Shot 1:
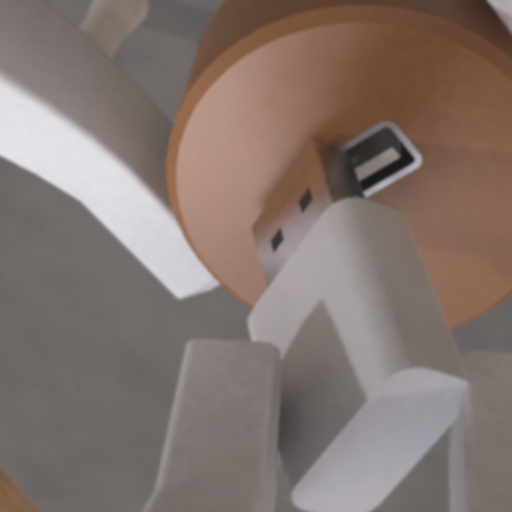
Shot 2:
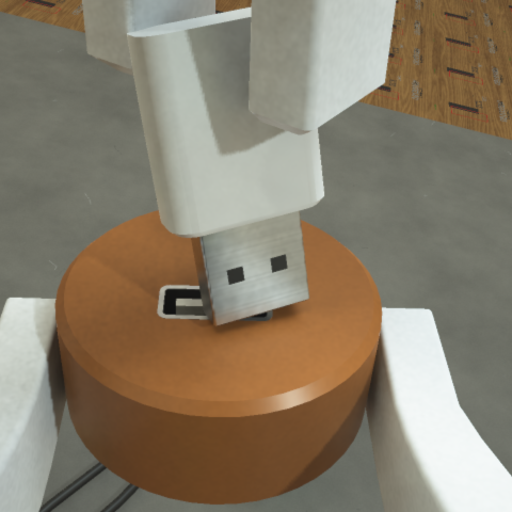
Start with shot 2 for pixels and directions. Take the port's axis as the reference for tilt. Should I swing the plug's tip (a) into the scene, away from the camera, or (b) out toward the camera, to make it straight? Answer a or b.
a
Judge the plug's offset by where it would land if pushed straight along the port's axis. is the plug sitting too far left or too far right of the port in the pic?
too far right
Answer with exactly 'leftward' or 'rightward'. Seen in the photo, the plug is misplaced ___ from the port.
rightward
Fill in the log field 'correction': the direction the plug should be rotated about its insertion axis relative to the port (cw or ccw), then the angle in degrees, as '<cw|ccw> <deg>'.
cw 21
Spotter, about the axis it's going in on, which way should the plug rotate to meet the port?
Clockwise
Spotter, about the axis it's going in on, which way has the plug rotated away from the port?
Counterclockwise
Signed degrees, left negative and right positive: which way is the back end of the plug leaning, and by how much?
-10°
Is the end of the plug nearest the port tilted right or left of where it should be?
right
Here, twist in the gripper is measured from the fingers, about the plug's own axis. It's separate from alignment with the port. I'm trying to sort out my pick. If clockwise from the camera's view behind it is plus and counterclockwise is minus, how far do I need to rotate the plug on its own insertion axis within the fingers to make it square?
-32°
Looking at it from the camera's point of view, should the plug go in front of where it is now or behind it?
behind
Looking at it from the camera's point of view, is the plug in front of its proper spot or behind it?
front
